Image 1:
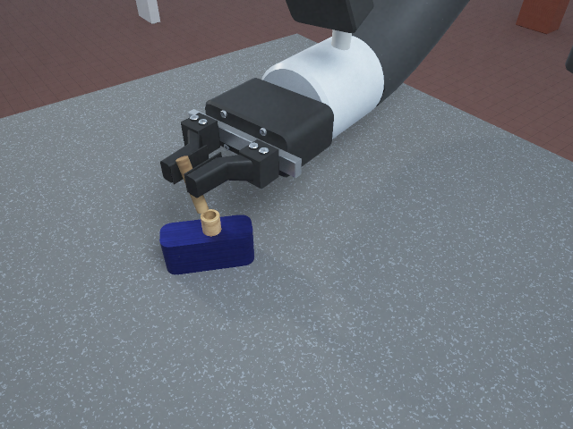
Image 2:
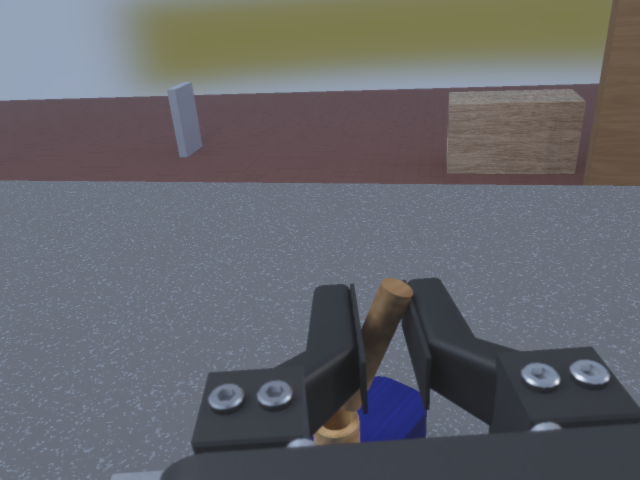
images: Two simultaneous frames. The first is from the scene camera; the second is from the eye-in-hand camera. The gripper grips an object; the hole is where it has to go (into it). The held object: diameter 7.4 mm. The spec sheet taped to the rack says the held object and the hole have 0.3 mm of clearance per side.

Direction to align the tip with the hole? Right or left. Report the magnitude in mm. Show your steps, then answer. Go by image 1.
Tip at [203, 210], hole at [209, 215]
Gap along the axis ≈ 3.5 mm
Pushed straight in, it lands at [203, 214]
Its miss has a component of 6.1 px left
Scale that way ≈ 1.65 px/mm
Offset = 6.1 / 1.65 = 3.7 mm
Final answer: 3.7 mm right
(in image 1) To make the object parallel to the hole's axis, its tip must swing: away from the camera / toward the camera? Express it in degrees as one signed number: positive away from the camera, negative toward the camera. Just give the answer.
18
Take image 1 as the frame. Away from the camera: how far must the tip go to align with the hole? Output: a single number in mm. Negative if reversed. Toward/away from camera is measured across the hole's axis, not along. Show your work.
Image 1: tip at [203, 210], hole at [209, 215]
Image 2: tip at [346, 400], hole at [335, 418]
Let g be the gap along the axis, d the offset away from image 1's camera, and s the offset to the right in image 1
s ≈ -3.7 mm
In image 1 it looks 3.4 mm out along the axis: 0.75 g + 0.66 d + 0.01 s = 3.4
In image 2 it looks 4.1 mm out along the axis: 0.71 g - 0.43 d - 0.56 s = 4.1
Solving: g = 3.6 mm, d = 1.2 mm
Final answer: -1.2
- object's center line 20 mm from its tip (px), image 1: [191, 181]
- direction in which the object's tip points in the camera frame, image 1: [0.27, 0.86, 0.44]
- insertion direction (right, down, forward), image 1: [0.00, 0.74, 0.67]
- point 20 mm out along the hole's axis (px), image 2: [331, 354]
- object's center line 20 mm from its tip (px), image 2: [374, 339]
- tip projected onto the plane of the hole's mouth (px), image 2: [347, 411]
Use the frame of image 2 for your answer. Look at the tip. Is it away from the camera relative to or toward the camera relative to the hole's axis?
away
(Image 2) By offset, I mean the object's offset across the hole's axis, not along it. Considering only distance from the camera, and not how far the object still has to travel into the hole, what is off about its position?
It is too far from the camera
